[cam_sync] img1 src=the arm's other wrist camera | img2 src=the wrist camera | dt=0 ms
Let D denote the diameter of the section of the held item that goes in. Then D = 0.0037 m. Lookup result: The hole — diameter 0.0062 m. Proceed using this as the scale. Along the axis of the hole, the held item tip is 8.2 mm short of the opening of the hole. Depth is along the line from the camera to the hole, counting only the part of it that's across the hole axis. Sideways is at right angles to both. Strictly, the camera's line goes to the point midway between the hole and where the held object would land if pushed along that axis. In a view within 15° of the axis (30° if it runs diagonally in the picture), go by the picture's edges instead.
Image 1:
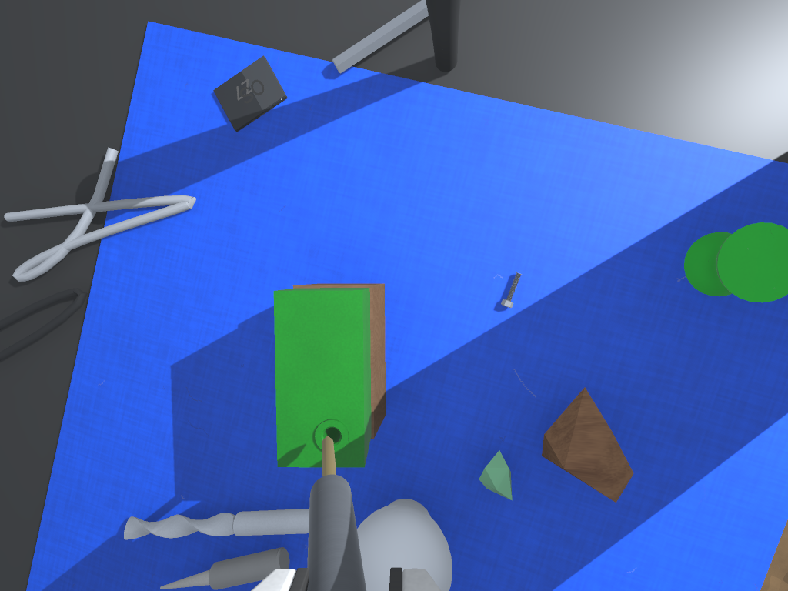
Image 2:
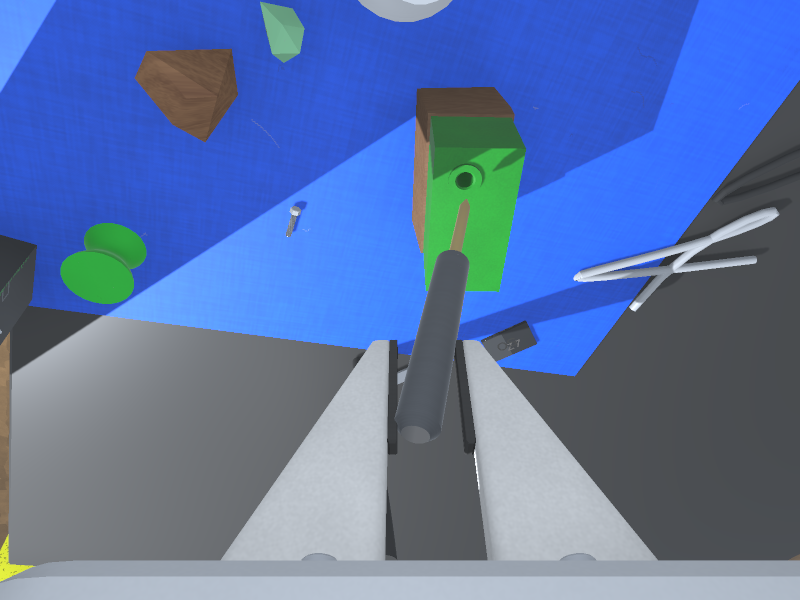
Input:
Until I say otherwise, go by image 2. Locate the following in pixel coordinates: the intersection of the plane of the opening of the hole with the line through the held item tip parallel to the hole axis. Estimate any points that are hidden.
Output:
(464, 188)
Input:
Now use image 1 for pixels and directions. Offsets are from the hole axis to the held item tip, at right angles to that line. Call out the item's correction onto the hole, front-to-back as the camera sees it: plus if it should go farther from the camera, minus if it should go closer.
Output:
+3 mm
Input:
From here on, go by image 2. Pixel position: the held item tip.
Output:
(466, 199)
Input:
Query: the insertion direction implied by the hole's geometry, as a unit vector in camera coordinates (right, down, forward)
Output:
[0.00, -0.64, 0.76]
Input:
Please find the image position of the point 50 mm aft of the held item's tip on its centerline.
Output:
(447, 286)
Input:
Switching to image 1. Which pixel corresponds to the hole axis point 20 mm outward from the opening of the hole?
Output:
(320, 461)
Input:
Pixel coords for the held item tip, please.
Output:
(327, 436)
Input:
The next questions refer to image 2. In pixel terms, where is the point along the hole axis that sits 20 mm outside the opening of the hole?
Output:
(471, 208)
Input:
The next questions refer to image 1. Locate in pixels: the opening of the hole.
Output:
(331, 436)
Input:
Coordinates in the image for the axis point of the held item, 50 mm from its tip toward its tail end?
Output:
(332, 518)
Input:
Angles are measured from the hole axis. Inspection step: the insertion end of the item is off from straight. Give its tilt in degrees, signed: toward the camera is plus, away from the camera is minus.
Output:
-6°
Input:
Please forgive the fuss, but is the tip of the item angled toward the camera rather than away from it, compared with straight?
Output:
No
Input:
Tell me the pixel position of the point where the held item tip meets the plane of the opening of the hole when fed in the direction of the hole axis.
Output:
(331, 427)
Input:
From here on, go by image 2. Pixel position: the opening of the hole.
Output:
(465, 180)
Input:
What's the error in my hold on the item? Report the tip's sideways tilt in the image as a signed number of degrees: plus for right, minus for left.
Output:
12°
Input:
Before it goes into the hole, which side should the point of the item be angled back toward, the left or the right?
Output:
It should be angled back toward the left.
